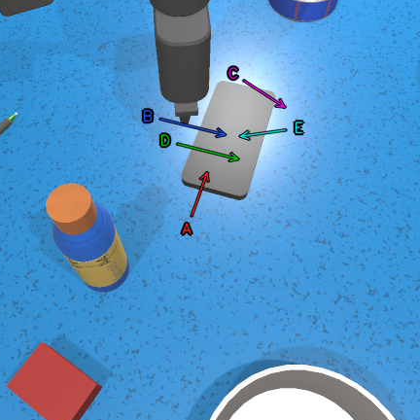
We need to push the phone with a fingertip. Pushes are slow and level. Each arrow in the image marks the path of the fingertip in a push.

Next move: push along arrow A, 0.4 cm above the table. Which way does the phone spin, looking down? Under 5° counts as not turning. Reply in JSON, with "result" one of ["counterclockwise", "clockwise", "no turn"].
{"result": "no turn"}
